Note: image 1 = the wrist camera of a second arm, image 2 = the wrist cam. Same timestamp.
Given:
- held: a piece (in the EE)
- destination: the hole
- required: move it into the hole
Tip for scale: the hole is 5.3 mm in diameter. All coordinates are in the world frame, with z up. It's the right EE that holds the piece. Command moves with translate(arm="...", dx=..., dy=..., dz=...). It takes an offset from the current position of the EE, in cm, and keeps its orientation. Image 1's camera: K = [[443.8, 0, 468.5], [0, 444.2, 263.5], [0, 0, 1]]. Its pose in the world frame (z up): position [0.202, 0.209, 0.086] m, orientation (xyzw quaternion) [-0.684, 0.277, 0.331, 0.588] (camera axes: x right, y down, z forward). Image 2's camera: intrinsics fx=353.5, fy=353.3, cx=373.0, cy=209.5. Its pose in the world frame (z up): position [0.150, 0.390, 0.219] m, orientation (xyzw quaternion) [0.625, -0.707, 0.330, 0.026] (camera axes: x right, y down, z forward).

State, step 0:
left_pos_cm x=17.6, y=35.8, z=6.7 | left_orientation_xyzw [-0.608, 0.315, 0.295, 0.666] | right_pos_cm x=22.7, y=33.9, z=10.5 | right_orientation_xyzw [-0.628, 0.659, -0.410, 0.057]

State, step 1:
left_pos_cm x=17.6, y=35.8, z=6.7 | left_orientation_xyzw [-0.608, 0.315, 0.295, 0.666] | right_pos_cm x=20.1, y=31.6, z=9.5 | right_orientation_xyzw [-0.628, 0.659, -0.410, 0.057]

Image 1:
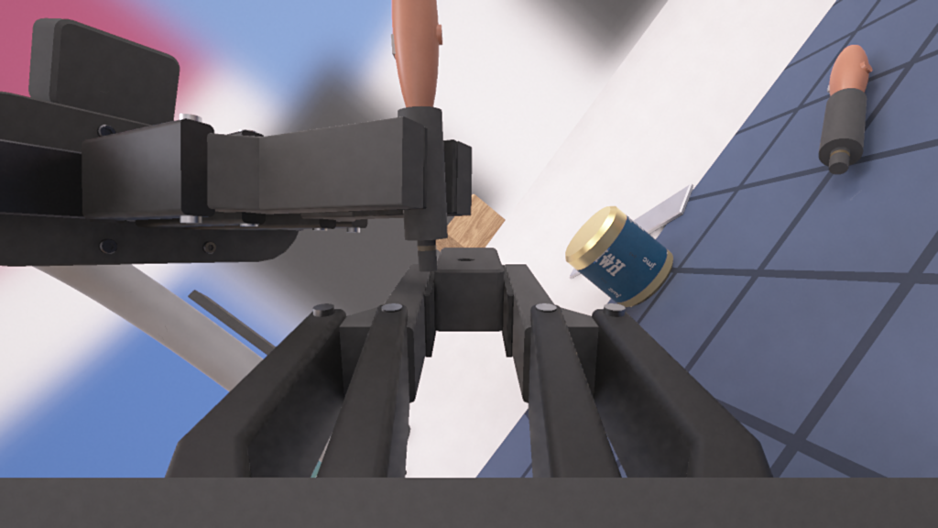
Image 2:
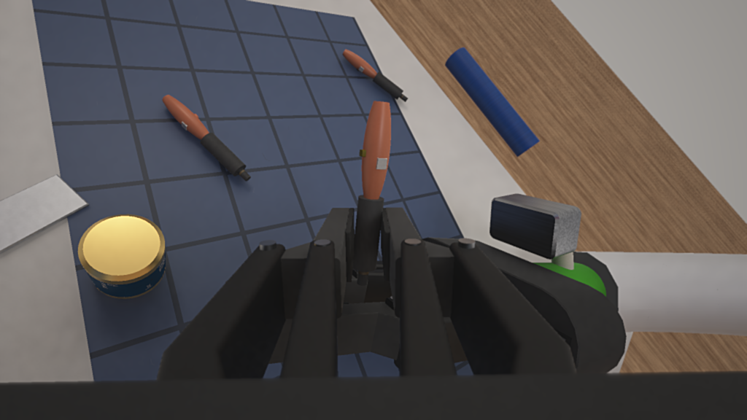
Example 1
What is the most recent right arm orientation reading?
[-0.628, 0.659, -0.410, 0.057]

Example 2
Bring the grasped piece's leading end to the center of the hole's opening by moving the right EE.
translate(arm="right", dx=0.4, dy=3.1, dz=-0.8)

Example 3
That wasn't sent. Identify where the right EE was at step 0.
x=22.7, y=33.9, z=10.5
